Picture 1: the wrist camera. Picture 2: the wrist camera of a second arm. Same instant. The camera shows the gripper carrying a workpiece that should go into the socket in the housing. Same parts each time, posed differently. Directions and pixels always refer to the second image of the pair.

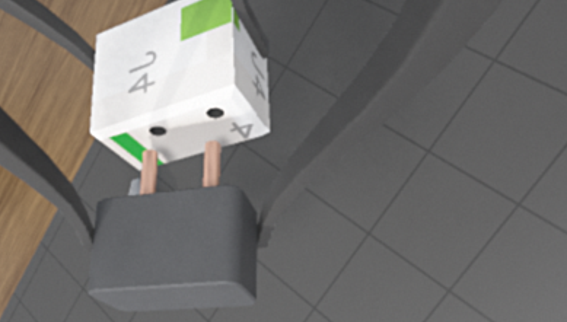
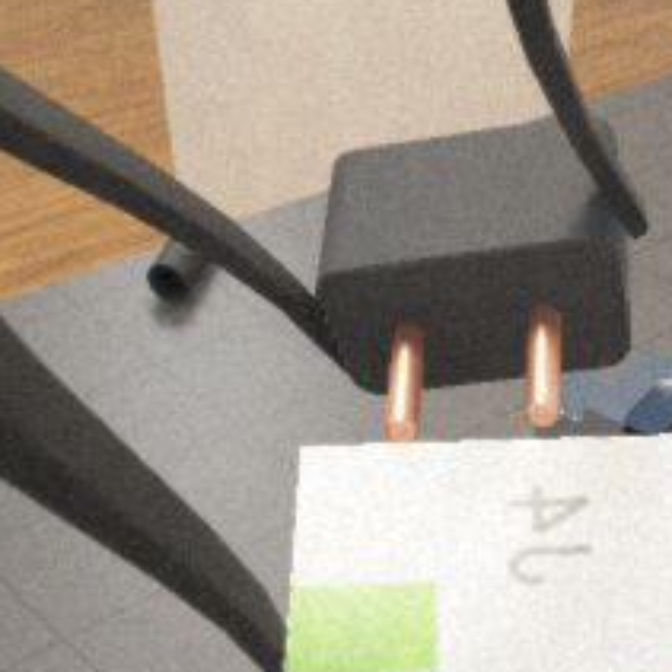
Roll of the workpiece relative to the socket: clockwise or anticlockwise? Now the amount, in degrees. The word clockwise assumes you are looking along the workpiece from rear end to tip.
10° clockwise
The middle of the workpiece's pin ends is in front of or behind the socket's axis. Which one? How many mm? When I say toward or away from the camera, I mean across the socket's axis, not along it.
1 mm behind
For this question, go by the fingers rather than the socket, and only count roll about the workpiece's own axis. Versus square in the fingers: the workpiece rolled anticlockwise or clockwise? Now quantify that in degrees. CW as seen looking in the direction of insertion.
21° anticlockwise
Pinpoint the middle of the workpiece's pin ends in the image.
[471, 425]
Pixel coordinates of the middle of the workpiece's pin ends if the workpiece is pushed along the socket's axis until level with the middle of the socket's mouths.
[471, 469]

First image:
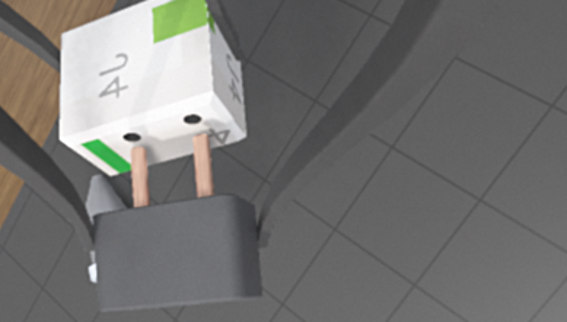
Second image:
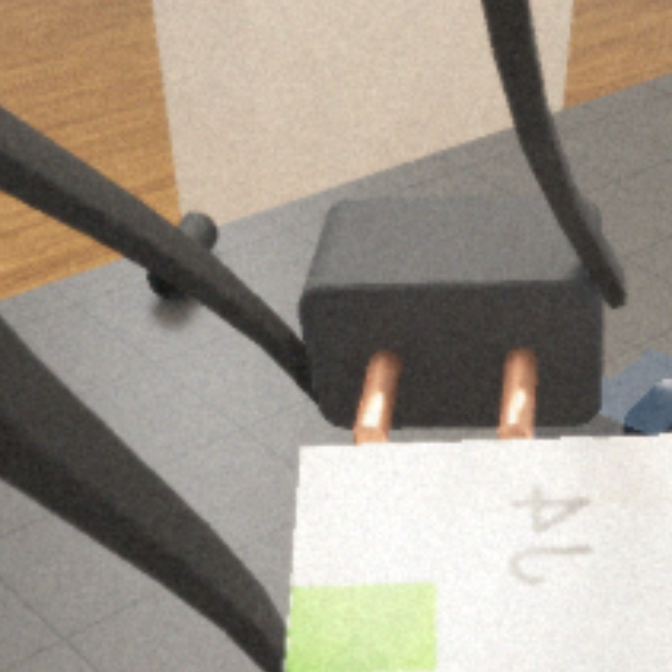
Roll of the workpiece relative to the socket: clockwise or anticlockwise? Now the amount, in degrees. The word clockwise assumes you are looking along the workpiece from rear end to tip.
2° clockwise
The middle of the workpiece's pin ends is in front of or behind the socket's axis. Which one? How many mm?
1 mm behind
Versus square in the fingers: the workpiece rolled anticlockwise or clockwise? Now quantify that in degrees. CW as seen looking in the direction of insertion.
23° anticlockwise
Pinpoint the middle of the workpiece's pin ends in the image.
[441, 440]
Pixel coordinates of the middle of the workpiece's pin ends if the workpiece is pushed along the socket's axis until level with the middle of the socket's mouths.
[441, 468]

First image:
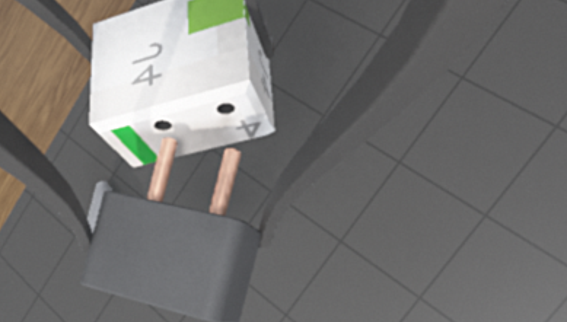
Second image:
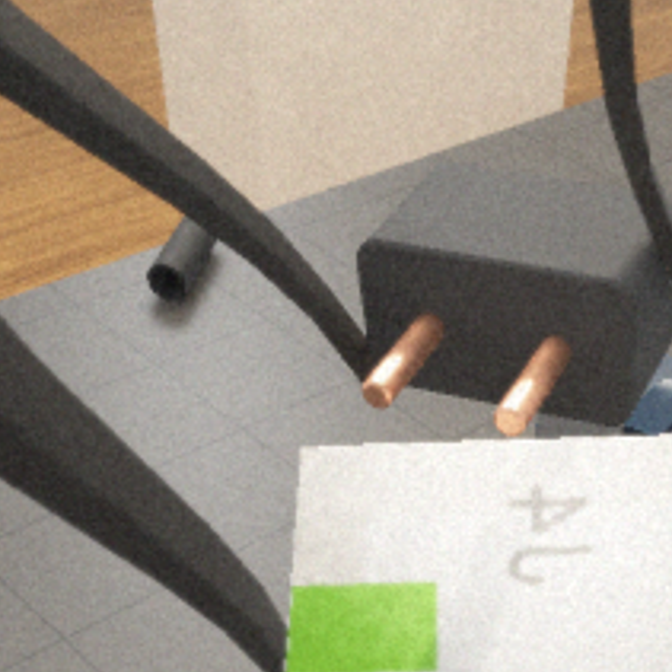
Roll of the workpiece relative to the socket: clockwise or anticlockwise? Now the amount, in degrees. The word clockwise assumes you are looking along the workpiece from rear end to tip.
3° clockwise
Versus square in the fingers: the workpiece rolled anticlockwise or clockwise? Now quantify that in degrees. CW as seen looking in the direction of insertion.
23° anticlockwise
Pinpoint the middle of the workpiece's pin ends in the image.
[440, 410]
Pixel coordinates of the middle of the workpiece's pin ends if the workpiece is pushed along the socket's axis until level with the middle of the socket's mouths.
[440, 465]

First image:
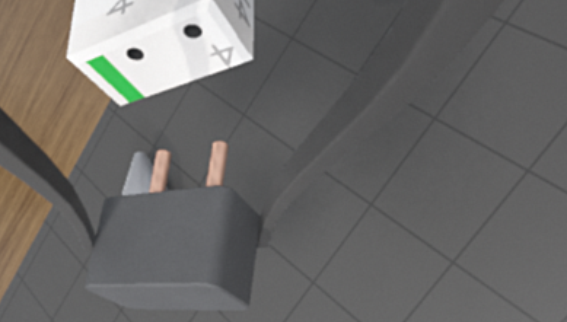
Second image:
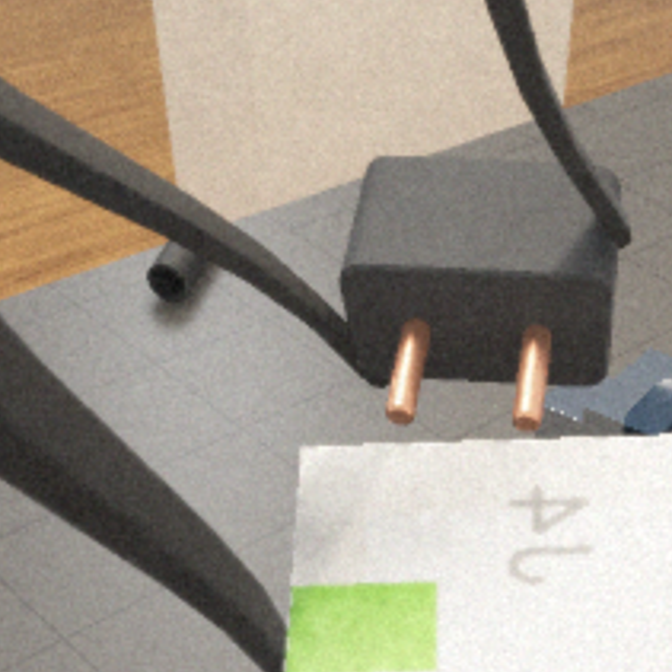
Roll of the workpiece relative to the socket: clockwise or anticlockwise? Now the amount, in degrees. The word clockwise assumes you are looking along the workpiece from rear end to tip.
1° clockwise
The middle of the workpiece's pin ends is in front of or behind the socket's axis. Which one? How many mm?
17 mm behind
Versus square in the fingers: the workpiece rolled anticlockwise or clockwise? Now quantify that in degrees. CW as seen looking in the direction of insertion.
31° anticlockwise
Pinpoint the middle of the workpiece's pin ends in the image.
[462, 420]
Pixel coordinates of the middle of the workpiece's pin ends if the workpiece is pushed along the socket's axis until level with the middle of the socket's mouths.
[463, 548]

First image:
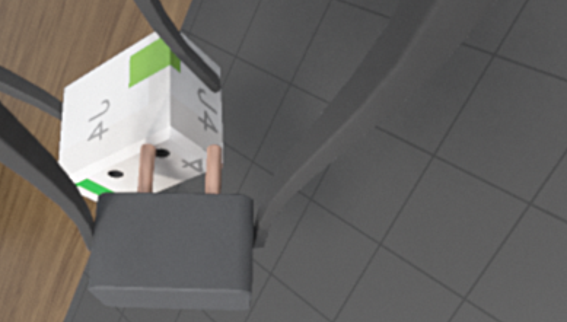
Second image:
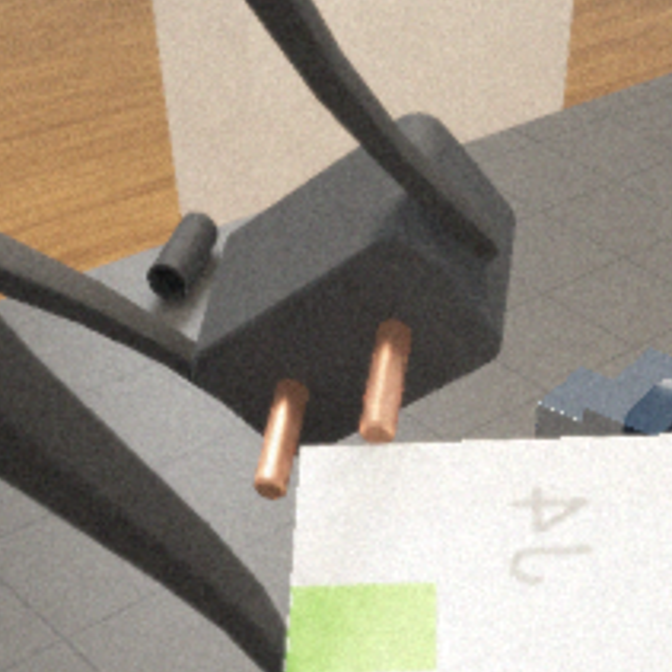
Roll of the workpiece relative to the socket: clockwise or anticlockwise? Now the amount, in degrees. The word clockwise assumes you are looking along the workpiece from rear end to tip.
35° clockwise
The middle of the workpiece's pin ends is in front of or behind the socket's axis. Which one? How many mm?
2 mm behind
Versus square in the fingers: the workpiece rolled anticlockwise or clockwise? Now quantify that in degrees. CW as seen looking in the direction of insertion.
4° anticlockwise
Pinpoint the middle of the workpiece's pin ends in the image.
[321, 464]
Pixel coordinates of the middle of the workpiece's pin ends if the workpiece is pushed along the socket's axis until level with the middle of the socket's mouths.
[321, 469]
